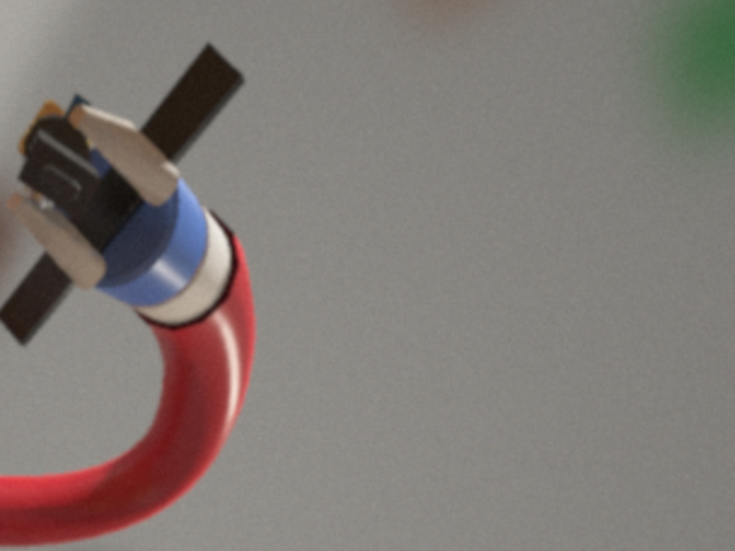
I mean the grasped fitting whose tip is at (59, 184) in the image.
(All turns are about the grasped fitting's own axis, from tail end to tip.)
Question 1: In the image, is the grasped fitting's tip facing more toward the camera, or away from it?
toward
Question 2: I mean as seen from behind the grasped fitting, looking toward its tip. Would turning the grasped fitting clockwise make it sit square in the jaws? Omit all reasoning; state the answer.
no
